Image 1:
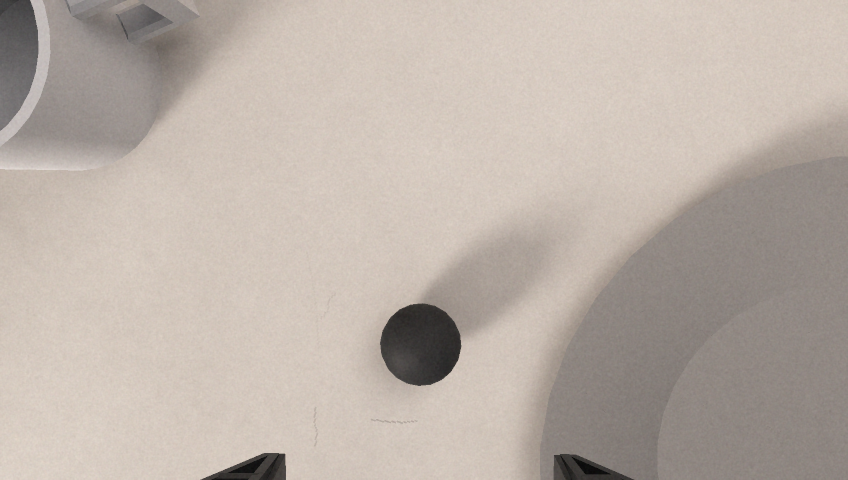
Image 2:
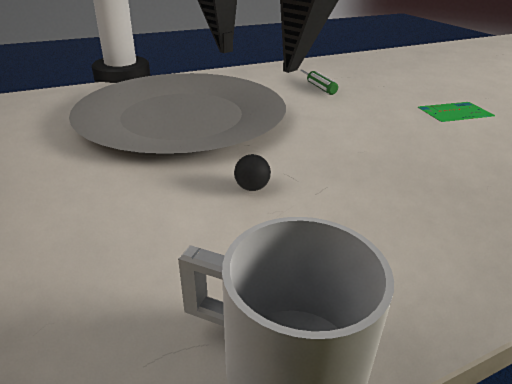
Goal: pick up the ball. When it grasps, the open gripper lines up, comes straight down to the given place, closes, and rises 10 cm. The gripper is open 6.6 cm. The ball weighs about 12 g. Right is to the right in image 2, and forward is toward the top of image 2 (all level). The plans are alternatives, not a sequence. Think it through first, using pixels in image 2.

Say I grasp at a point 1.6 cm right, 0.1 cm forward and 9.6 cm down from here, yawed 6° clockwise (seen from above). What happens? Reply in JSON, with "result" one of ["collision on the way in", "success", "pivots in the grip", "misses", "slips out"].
Open fingertips: [249, 152] and [295, 180]
Their height above the table: 2.3 cm
Way in: clear.
The fingers overlap it by 0.8 cm from their tips.
They meet a corner or a slope.
That's too steep for friction to hold.
Answer: {"result": "slips out"}

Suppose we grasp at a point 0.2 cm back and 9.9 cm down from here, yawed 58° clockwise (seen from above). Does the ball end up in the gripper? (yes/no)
Open fingertips: [245, 189] and [262, 154]
Their height above the table: 2.0 cm
Way in: clear.
The fingers overlap it by 1.4 cm from their tips.
Width at the pads: 3.2 cm
Once gripped, the pads press on it about 10° from head-on.
Weight: about 12 g
Center of mass: [252, 172], 0.2 cm horizontally from the middle of where it's gripped
The pads can hold that.
Answer: yes
